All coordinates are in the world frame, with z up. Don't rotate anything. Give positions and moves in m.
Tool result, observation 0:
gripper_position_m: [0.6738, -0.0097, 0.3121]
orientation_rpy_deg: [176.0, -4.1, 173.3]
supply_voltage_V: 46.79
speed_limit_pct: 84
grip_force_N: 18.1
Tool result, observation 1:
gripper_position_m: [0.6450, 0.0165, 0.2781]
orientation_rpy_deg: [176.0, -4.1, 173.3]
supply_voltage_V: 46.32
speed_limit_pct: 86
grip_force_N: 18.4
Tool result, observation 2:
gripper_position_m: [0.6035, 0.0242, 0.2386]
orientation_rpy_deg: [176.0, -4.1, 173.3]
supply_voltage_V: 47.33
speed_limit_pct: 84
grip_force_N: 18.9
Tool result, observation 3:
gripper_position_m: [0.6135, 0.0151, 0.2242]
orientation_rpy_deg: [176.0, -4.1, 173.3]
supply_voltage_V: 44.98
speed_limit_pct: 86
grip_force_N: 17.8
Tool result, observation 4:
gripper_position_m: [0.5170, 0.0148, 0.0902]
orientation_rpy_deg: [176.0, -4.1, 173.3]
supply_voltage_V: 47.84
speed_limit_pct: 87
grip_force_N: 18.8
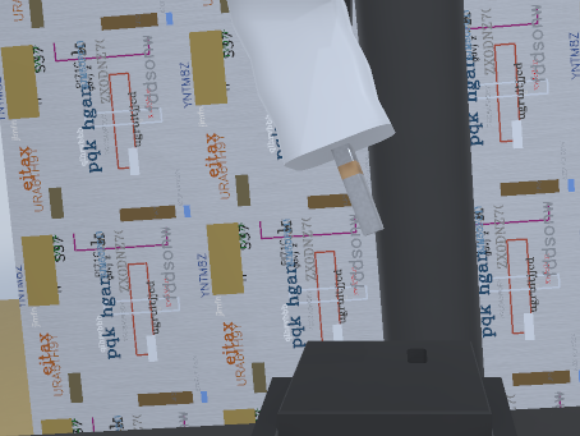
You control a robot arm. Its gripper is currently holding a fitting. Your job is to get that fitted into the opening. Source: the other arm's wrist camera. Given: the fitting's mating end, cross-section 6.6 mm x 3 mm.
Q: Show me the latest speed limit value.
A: 87%

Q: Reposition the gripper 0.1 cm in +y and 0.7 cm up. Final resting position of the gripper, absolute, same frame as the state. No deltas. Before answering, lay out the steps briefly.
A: Now at [0.5170, 0.0148, 0.0902]
Move by [0.0000, 0.0010, 0.0070]
x: 0.5170 + 0.0000 = 0.5170
y: 0.0148 + 0.0010 = 0.0158
z: 0.0902 + 0.0070 = 0.0972
Answer: [0.5170, 0.0158, 0.0972]

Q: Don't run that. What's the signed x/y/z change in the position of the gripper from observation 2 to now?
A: [-0.0865, -0.0094, -0.1484]
